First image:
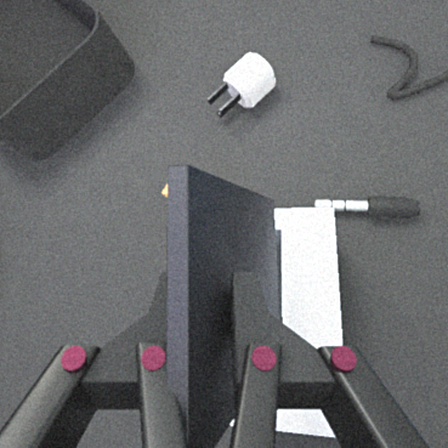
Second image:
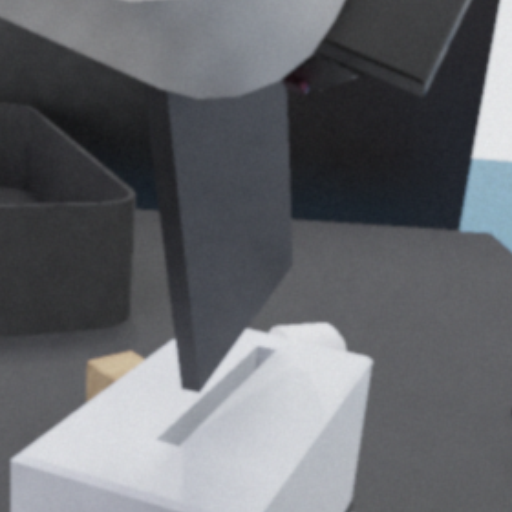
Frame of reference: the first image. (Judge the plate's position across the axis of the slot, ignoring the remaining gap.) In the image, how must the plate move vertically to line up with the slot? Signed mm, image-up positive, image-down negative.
-8.0 mm
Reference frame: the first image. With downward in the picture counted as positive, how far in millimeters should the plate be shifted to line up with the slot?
+8.0 mm
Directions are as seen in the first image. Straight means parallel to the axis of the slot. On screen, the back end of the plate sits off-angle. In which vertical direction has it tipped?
Down
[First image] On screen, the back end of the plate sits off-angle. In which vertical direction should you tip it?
Up
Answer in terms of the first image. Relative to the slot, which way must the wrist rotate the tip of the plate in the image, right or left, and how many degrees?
Left, 4.4 degrees
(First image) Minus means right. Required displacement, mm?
0.7 mm
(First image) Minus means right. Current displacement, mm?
-0.7 mm
